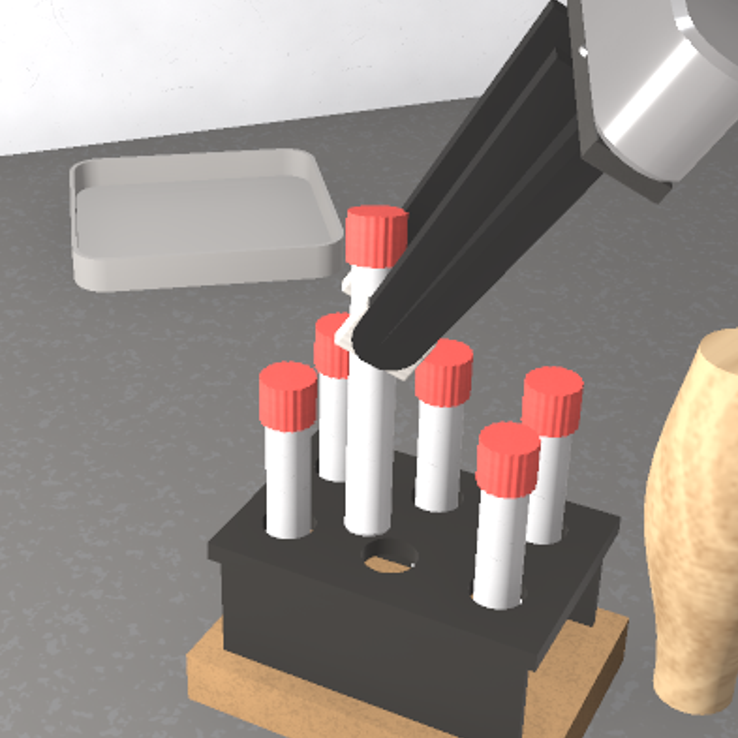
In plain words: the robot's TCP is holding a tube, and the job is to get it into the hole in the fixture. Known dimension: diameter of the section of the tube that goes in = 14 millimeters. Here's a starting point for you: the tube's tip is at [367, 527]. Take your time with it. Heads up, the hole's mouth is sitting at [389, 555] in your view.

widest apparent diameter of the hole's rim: 57 px
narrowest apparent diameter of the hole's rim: 35 px
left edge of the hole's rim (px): [361, 554]
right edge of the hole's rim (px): [418, 556]
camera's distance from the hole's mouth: 47.0 cm
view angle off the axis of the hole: 52.5°
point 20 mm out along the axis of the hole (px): [391, 502]
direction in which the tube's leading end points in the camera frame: [-0.02, 0.96, 0.29]
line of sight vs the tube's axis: 66.5°
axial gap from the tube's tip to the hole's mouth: 11.7 mm
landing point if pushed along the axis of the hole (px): [366, 558]
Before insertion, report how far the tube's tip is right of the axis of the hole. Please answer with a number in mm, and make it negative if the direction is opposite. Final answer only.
-7.1
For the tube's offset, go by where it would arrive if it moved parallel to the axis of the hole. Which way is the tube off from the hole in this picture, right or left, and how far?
Left, 7.1 mm
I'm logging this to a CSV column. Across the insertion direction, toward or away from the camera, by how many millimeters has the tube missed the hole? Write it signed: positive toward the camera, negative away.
2.0
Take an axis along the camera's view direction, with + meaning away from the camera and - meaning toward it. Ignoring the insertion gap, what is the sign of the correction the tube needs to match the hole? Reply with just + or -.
+
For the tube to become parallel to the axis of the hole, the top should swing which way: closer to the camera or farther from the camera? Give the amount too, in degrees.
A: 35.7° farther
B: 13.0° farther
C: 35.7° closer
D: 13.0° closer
D
